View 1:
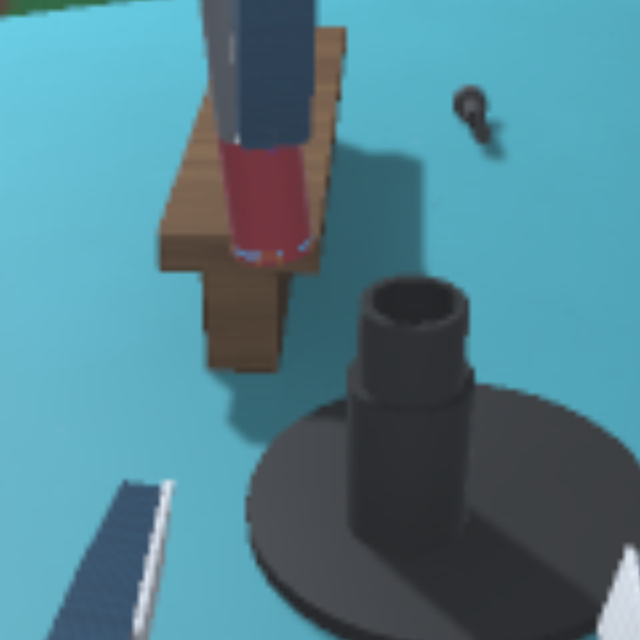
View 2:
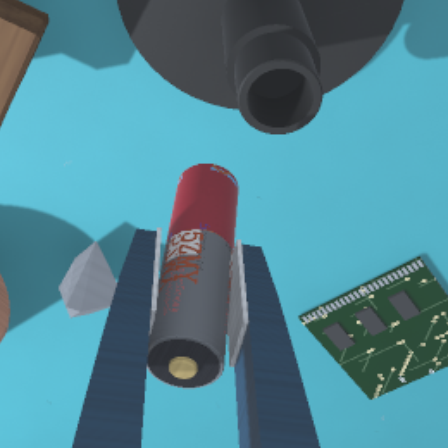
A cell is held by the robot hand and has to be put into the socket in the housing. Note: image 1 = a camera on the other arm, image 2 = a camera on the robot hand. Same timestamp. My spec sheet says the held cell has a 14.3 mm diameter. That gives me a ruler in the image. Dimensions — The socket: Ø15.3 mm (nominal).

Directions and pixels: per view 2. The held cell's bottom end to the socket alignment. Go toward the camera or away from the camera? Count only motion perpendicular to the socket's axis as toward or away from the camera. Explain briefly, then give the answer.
View 2: leading end at (208, 186), socket at (280, 98)
View 1: leading end at (273, 249), socket at (414, 301)
Let g be the gap along the axis, d the offset away from view 2's camera, and s the offset to the right in view 2
s ≈ -18.9 mm
In view 2 it looks 16.3 mm out along the axis: 0.48 g + 0.87 d + 0.11 s = 16.3
In view 1 it looks 8.1 mm out along the axis: 0.86 g - 0.31 d - 0.41 s = 8.1
Solving: g = 6.7 mm, d = 17.4 mm
So: toward
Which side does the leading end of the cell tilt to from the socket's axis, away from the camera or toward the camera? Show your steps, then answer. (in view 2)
Leading end at (208, 186)
50 mm back along its center line: (183, 364)
If it were straight, that would be at (213, 353)
The difference has a component of 9.8 px away from the camera
At about 4.04 px/mm, that's 9.8 / 4.04 = 2.4 mm
Its rear end leans asin(2.4 / 50) = 3° that way, so its leading end points toward the camera
So: toward
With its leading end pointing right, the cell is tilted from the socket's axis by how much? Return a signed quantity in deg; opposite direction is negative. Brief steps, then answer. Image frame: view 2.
Leading end at (208, 186)
50 mm back along its center line: (183, 364)
If it were straight, that would be at (213, 353)
The difference has a component of 31.9 px left
At about 5.73 px/mm, that's 31.9 / 5.73 = 5.6 mm
Its rear end leans asin(5.6 / 50) = 6° that way, so its leading end points right
So: 6
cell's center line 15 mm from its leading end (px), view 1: (263, 171)
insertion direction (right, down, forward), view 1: [-0.03, 0.85, 0.53]
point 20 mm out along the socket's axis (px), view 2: (290, 144)
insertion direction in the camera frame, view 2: [0.00, -0.51, 0.86]
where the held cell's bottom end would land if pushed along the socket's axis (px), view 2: (207, 171)
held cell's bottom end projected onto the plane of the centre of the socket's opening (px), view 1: (274, 281)
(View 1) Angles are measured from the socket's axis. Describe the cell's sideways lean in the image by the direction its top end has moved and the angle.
Left, 6°
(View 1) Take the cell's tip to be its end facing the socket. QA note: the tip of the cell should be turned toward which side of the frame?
Left
